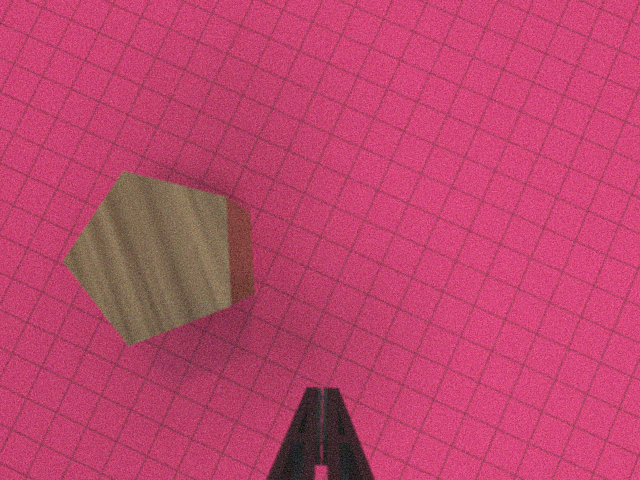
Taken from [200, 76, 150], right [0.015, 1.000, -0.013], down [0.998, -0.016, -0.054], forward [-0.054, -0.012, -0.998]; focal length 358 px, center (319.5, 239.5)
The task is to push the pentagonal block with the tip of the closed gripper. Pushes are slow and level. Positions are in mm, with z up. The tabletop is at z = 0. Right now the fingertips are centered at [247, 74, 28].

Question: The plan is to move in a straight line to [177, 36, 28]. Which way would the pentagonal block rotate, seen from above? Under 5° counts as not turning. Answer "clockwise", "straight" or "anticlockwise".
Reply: anticlockwise
